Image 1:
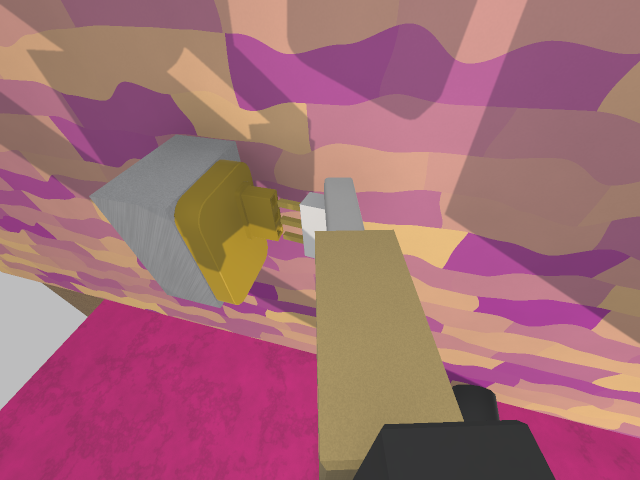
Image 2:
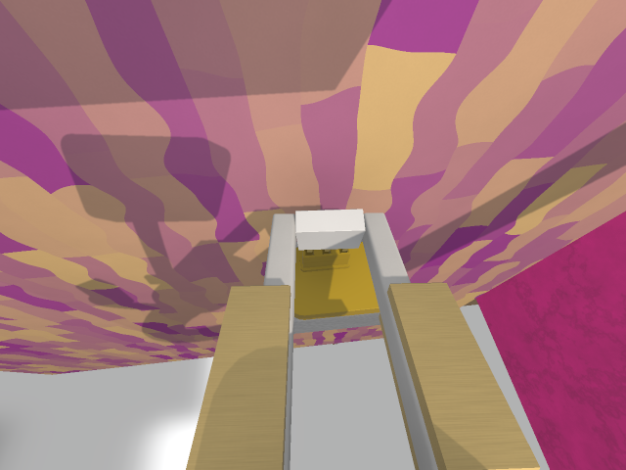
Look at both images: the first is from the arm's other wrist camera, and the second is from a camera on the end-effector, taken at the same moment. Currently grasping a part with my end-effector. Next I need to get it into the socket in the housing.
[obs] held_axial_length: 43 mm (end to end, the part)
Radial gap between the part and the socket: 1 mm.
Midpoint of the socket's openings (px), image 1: [277, 216]
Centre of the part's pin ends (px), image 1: [282, 219]
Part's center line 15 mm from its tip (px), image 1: [304, 224]
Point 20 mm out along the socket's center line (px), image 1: [309, 222]
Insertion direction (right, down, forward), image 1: [-0.97, -0.18, 0.19]
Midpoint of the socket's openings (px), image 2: [326, 249]
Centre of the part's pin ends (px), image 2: [327, 248]
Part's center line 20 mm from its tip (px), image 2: [328, 237]
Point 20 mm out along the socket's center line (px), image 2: [328, 234]
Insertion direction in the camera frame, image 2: [-0.02, 0.52, 0.85]
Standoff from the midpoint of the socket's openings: 3.6 mm
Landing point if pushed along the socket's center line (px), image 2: [326, 251]
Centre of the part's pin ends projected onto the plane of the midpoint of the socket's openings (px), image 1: [276, 218]
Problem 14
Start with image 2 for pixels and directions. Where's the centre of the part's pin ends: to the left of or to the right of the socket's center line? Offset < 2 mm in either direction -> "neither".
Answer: neither
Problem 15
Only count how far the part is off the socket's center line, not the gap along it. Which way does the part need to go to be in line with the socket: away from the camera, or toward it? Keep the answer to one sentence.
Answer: It needs to go away from the camera.
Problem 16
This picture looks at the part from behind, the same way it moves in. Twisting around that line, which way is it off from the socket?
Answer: Clockwise.
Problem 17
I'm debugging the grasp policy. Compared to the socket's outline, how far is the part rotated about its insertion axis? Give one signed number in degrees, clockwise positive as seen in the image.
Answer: 4°
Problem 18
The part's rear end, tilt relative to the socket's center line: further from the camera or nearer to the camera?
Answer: Nearer
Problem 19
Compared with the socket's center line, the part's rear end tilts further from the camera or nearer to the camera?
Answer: Nearer
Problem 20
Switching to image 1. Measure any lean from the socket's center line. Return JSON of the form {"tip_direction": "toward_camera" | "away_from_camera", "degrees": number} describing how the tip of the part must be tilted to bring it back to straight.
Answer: {"tip_direction": "toward_camera", "degrees": 7}
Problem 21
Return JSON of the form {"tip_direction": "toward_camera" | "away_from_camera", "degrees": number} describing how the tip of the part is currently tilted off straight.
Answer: {"tip_direction": "away_from_camera", "degrees": 7}
